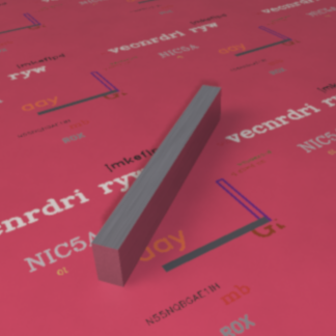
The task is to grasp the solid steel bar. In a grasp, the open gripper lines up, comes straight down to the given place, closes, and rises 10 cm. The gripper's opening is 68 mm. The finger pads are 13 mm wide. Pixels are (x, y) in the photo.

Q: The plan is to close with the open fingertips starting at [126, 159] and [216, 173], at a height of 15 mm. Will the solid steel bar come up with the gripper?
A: Yes
